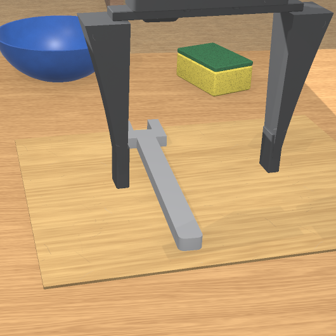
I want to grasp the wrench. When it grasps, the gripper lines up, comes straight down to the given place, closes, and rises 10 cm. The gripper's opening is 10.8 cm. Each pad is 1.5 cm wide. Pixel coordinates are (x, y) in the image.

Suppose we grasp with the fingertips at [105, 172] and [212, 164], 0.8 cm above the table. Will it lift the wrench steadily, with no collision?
Yes
